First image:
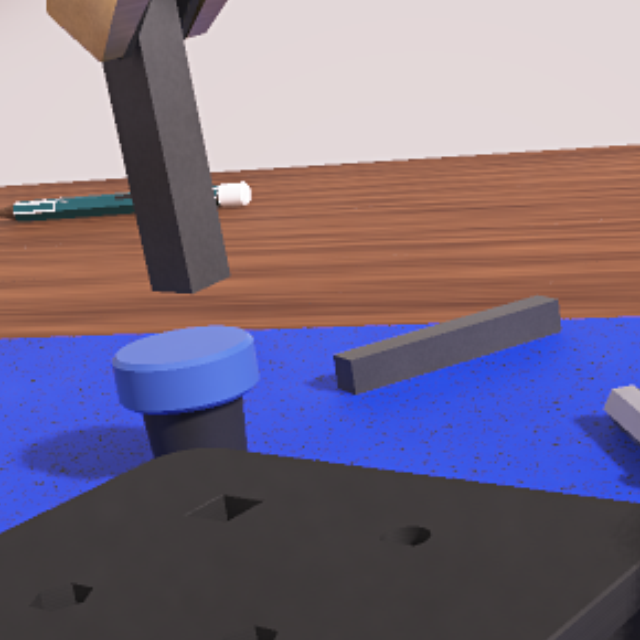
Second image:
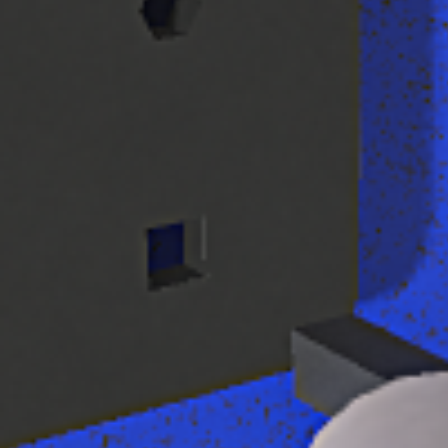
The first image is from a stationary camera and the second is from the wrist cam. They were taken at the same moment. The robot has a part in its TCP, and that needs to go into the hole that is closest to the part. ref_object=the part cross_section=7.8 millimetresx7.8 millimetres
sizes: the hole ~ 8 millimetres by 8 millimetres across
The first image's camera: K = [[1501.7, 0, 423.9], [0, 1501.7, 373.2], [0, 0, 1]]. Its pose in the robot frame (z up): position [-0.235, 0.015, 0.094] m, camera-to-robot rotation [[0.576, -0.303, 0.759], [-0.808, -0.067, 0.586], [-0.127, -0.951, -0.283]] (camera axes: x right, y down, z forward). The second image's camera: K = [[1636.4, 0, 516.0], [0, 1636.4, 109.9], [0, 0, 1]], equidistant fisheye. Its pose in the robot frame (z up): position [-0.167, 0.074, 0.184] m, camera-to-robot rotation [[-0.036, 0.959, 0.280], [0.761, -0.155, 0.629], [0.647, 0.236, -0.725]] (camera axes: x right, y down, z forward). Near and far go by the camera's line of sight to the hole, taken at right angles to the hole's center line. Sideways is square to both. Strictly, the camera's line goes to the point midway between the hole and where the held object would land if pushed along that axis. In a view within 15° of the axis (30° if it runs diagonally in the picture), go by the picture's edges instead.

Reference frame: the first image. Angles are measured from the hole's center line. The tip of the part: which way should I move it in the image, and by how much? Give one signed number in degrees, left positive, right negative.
2°
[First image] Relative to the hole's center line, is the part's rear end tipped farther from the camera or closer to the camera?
Closer
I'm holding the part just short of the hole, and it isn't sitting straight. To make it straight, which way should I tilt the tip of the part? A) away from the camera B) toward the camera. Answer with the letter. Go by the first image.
B
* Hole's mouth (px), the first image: (224, 507)
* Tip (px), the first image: (191, 283)
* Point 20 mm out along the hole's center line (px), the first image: (201, 376)
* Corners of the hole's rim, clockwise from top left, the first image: (185, 514), (223, 494), (263, 500), (226, 521)
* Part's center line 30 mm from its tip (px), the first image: (146, 67)
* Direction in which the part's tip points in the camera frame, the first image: [0.15, 0.93, 0.33]
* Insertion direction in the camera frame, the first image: [0.13, 0.95, 0.28]
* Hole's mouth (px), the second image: (177, 254)
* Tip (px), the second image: (323, 354)
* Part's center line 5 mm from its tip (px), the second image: (349, 369)
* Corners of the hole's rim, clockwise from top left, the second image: (147, 230), (204, 217), (206, 277), (150, 291)
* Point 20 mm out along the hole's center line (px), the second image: (262, 307)
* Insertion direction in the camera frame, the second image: [-0.65, -0.24, 0.72]
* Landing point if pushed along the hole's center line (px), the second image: (172, 259)
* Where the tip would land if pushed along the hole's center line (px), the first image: (230, 506)
